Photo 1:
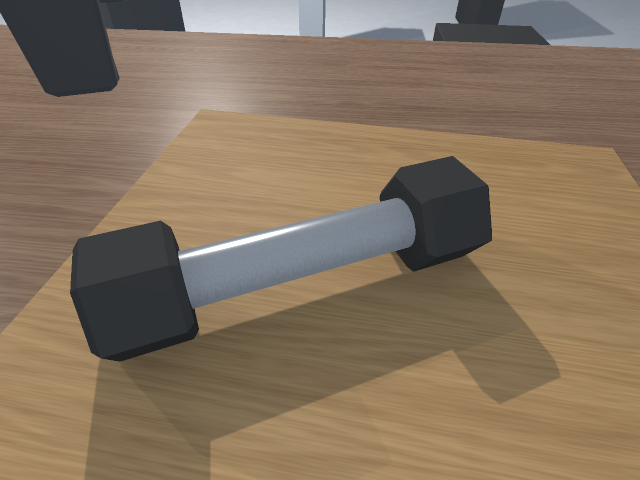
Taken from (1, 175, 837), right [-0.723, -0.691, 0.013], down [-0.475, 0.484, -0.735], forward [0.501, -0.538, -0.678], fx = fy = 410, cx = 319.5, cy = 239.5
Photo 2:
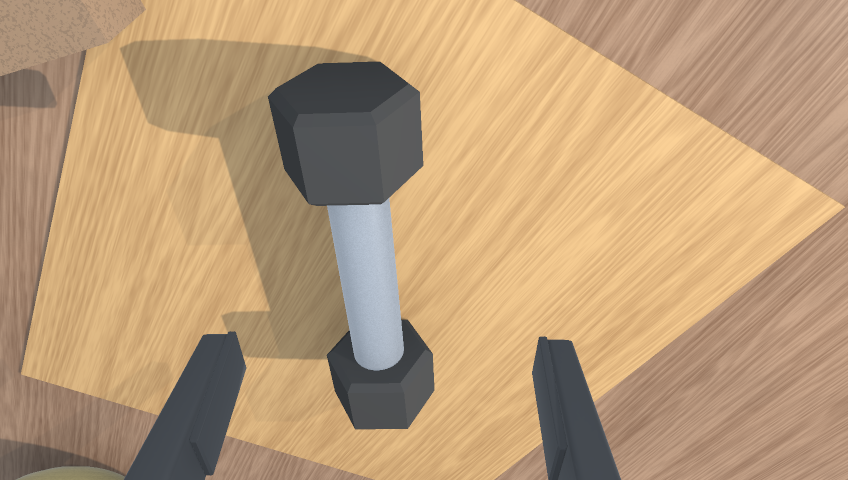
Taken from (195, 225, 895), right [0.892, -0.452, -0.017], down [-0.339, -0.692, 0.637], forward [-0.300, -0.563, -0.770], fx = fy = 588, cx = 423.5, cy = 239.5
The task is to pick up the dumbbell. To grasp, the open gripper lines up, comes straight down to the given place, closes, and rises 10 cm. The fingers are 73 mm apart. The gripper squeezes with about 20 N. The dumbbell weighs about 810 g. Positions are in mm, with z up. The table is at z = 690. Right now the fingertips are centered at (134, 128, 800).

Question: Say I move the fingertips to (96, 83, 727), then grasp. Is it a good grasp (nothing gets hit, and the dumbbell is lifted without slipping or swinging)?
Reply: No

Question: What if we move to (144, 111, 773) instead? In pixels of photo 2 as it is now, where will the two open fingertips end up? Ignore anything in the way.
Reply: (326, 301) and (573, 305)

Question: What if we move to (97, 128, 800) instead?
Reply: (132, 388) and (404, 392)

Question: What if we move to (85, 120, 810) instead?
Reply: (104, 445) and (375, 450)

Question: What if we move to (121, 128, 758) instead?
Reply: (243, 255) and (478, 259)

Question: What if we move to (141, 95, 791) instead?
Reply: (340, 383) and (593, 388)

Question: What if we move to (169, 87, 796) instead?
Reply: (438, 389) and (704, 393)

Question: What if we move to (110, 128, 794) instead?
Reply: (175, 353) and (446, 358)
